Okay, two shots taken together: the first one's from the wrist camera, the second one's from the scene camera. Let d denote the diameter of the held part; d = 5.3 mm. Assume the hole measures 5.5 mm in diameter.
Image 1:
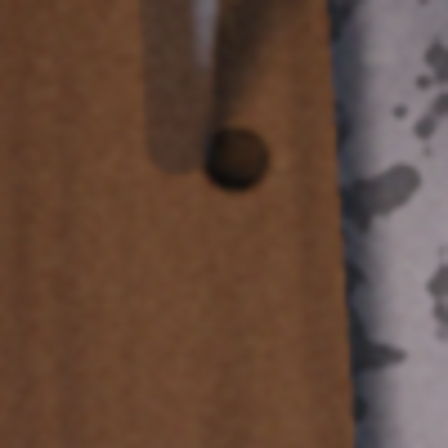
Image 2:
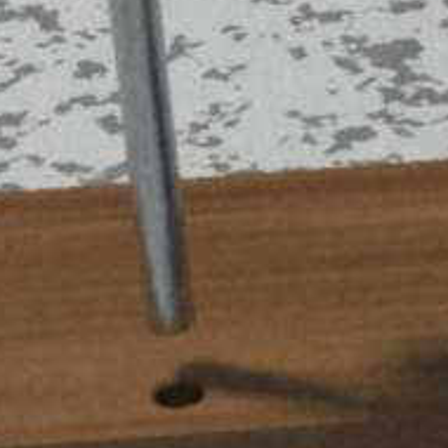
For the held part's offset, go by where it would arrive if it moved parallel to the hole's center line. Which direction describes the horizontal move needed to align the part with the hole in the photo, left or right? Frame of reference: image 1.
Right

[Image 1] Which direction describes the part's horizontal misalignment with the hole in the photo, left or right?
Left

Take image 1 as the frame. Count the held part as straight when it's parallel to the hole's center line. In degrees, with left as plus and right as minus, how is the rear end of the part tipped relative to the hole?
-3°

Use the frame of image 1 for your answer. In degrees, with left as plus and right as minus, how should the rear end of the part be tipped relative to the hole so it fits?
+3°

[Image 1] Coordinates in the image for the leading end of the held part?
(178, 142)

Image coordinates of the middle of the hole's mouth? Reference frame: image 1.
(235, 156)

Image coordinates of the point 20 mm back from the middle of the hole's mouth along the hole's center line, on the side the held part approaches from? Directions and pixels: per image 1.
(228, 81)

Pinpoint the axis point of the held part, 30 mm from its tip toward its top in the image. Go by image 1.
(178, 12)

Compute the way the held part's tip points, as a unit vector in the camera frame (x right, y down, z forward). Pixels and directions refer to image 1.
[0.00, 0.40, 0.92]

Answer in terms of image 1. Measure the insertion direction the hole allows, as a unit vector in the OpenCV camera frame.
[0.05, 0.39, 0.92]

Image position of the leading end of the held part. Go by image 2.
(171, 322)

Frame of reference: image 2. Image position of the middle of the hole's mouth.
(179, 392)

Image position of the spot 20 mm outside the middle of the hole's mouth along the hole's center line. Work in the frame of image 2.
(159, 226)

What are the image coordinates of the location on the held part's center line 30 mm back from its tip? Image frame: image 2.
(142, 74)

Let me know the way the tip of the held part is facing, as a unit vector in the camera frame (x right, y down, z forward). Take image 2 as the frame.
[0.09, 0.87, 0.48]

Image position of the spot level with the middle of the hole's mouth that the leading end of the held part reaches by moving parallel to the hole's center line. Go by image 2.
(176, 370)

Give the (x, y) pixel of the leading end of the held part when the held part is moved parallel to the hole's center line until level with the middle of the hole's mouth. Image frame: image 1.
(182, 163)

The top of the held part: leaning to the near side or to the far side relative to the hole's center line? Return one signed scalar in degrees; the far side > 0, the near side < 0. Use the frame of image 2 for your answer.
-3

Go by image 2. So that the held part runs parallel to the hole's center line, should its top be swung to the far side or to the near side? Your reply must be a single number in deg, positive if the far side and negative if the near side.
3
